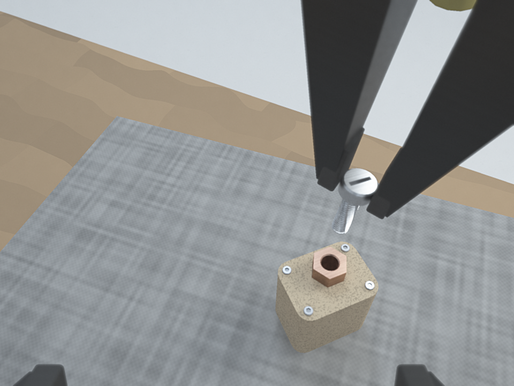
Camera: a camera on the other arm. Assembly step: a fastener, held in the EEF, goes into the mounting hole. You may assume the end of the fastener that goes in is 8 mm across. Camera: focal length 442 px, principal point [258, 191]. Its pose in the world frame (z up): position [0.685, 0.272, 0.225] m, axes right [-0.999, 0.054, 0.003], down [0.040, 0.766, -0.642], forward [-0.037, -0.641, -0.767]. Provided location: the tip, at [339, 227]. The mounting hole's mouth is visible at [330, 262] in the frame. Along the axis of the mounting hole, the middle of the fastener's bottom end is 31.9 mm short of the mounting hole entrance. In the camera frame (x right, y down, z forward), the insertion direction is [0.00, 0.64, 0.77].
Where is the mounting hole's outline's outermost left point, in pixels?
[321, 260]
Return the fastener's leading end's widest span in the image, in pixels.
17 px
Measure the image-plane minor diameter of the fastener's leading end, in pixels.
13 px
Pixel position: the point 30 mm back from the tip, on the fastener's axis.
[357, 188]
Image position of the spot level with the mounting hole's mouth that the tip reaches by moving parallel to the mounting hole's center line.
[330, 262]
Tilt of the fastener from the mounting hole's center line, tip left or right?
Left
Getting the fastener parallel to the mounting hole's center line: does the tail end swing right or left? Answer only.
Left
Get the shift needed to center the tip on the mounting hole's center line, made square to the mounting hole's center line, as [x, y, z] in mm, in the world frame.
[0.4, -0.2, 0.0]
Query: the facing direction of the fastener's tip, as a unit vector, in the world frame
[0.10, -0.04, -0.99]
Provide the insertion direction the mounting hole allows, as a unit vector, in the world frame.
[0.00, 0.00, -1.00]
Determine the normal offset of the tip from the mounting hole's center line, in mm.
0.4 mm
